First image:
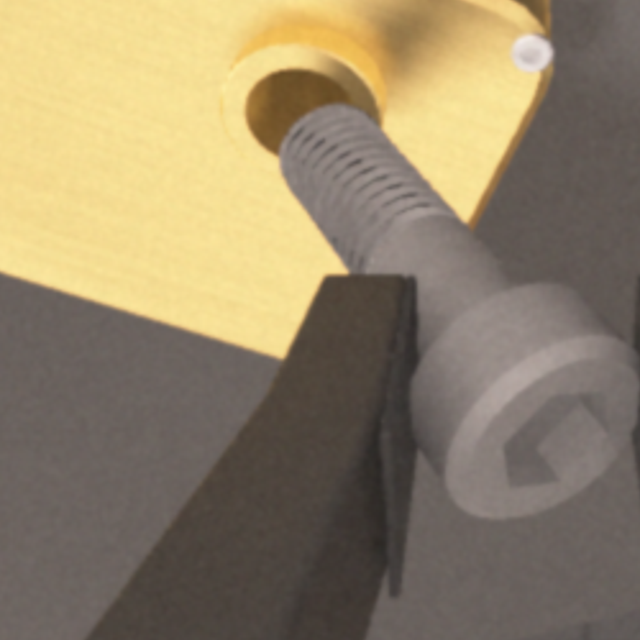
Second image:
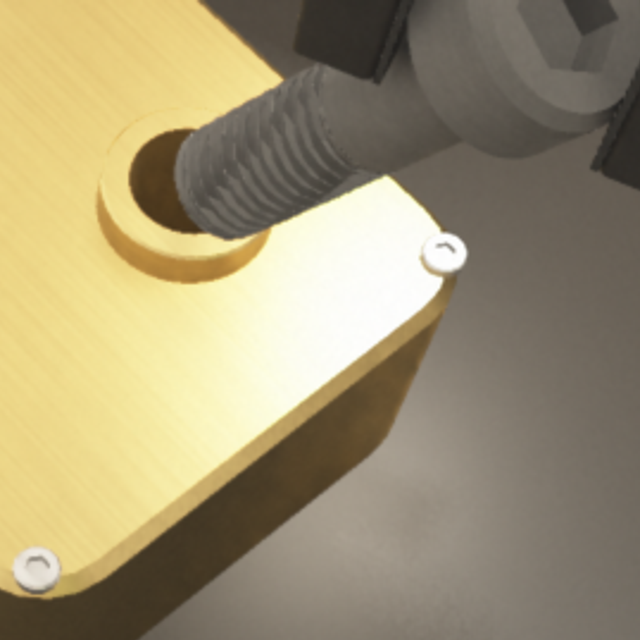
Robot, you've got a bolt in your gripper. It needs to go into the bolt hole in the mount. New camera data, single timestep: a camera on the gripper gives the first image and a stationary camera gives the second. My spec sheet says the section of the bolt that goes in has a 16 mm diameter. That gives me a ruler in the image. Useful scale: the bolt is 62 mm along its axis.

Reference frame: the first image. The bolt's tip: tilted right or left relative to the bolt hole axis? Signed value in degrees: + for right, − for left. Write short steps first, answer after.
Tip at (328, 149)
50 mm back along its center line: (500, 367)
If it were straight, that would be at (263, 408)
The difference has a component of 218.8 px right
At about 9.03 px/mm, that's 218.8 / 9.03 = 24.2 mm
Its back end leans asin(24.2 / 50) = 29° that way, so its tip points left
Final answer: -29

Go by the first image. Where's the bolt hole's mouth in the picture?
(301, 117)

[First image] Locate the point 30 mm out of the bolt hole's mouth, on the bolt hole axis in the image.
(263, 244)

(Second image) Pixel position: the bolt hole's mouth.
(191, 180)

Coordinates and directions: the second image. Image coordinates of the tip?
(222, 183)

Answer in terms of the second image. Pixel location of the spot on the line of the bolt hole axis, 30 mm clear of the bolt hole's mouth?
(224, 38)

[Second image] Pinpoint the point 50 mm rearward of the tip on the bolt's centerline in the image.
(489, 52)

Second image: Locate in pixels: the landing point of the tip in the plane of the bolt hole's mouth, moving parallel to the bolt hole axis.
(216, 206)

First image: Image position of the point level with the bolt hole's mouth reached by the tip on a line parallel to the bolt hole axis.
(333, 129)
